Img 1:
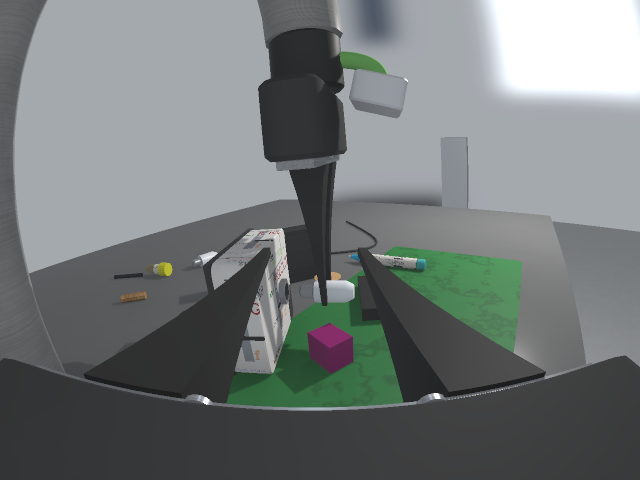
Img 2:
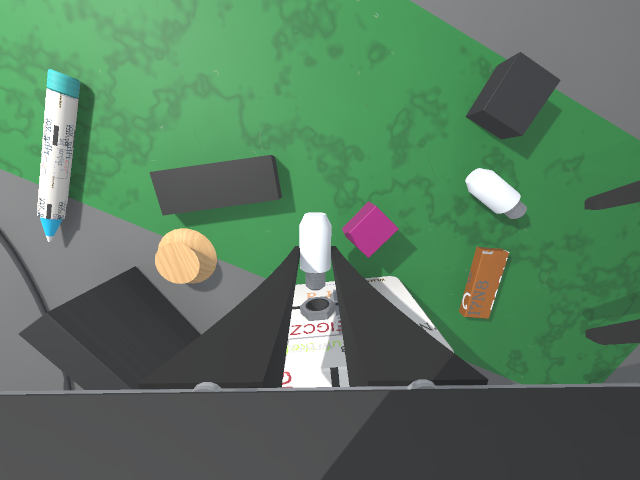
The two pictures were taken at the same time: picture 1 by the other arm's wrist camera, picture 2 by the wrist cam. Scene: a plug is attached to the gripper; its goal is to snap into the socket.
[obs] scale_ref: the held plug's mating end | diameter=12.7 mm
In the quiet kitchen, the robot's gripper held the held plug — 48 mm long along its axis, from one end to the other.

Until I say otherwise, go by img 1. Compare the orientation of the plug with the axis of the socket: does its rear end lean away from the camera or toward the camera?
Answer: Toward
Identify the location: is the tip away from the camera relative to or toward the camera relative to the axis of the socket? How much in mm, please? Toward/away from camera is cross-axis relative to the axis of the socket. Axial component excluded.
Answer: 0 mm
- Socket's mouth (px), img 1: (286, 291)
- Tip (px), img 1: (300, 291)
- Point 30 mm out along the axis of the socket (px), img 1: (320, 290)
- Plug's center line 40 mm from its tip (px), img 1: (345, 291)
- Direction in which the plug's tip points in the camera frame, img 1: [-0.98, 0.03, 0.20]
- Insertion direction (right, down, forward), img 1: [-0.99, 0.05, 0.11]
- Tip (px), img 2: (315, 287)
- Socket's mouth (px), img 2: (317, 304)
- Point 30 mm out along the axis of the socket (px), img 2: (312, 261)
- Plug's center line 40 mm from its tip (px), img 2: (315, 226)
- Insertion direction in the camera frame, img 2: [0.10, 0.96, 0.27]
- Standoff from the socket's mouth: 12 mm
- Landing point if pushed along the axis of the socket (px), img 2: (317, 304)
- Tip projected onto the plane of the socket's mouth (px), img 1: (286, 291)
